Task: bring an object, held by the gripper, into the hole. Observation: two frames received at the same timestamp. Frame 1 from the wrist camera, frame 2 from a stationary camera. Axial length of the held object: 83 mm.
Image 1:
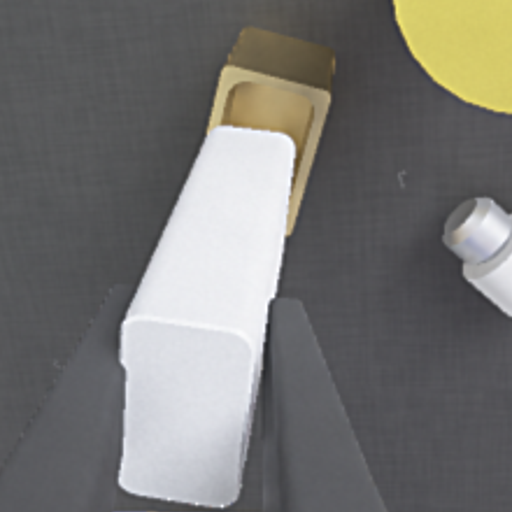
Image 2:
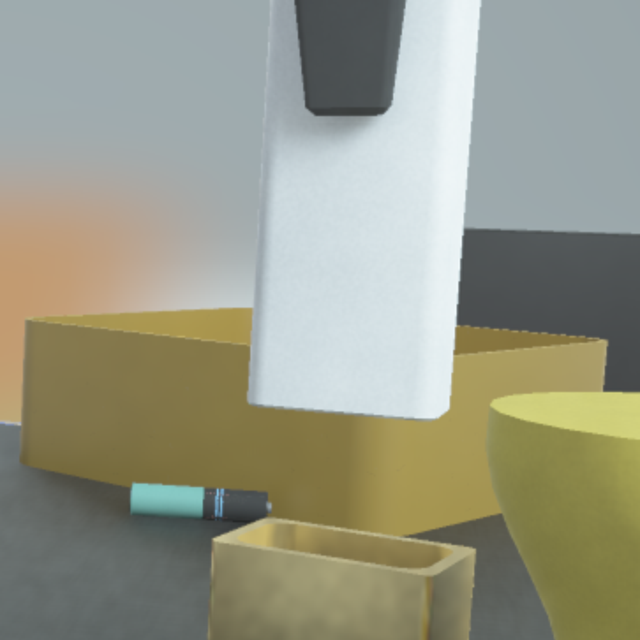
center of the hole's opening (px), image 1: (257, 154)
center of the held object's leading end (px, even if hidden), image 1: (245, 197)
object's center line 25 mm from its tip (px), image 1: (231, 246)
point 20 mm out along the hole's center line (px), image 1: (248, 184)
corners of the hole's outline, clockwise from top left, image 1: (231, 76), (319, 99), (282, 226), (200, 204)
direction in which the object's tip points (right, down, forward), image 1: [0.15, -0.42, 0.90]
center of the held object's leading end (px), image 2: (347, 407)
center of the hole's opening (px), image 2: (343, 544)
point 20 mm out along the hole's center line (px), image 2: (350, 438)
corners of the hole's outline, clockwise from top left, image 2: (227, 540), (275, 520), (460, 548), (422, 571)
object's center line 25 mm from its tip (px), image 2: (357, 271)
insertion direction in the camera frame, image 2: [-0.03, 0.99, 0.14]
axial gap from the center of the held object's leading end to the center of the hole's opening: 25.6 mm
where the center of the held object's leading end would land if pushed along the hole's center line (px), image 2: (338, 543)
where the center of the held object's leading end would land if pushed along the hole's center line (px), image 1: (256, 157)
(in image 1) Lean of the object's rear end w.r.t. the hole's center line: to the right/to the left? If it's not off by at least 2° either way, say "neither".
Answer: neither
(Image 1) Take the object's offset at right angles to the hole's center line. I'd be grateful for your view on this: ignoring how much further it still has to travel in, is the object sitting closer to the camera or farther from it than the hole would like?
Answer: farther
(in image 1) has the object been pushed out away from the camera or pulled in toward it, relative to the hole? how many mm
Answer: pushed out away from the camera, 1.0 mm
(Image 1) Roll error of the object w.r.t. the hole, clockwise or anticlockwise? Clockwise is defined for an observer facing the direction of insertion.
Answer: anticlockwise
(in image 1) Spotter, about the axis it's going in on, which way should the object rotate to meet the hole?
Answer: Clockwise
